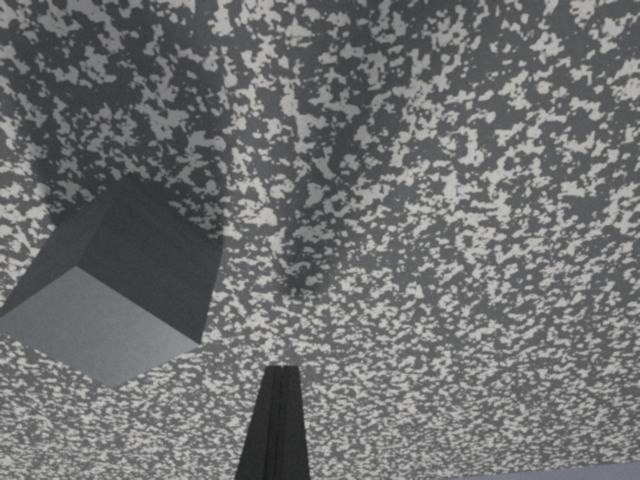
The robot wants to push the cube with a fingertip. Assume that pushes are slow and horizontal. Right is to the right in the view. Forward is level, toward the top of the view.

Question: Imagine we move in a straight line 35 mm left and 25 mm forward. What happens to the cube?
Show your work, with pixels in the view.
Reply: The push goes from [283, 370] to [133, 315].
In the view, it goes mostly left.
The center of mass is at [120, 282]. Projected to the push's height, it's at [123, 277].
The push's line passes below the center of mass.
Pushing left, below the center of mass, turns it clockwise.
Answer: It slides, and turns clockwise by about 30° (seen from above).
